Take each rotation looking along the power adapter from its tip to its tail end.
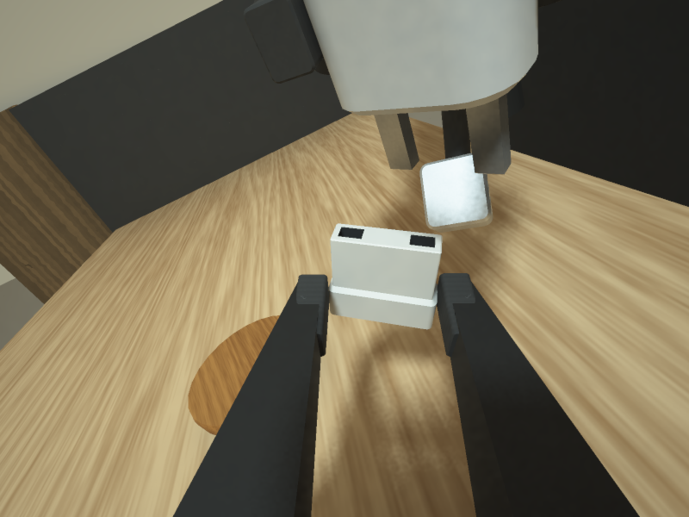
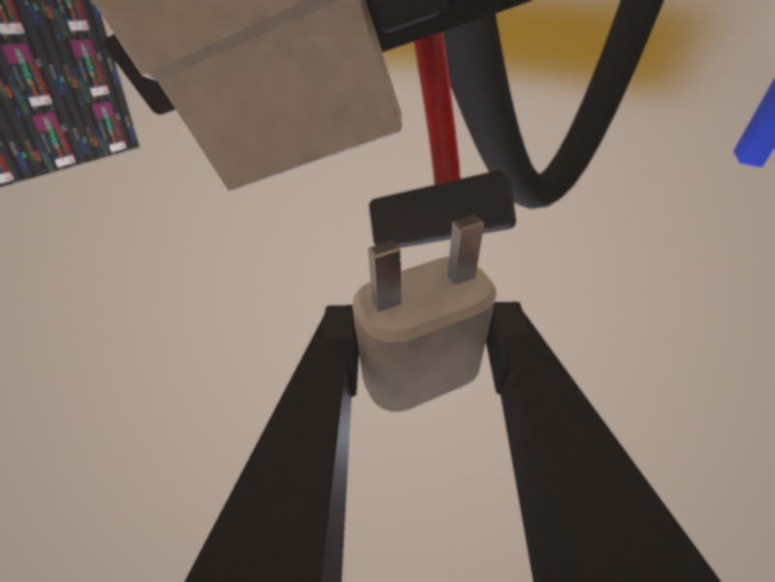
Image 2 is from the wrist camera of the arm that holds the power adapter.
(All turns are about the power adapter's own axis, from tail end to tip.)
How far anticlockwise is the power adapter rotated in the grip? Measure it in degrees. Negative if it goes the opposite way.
24
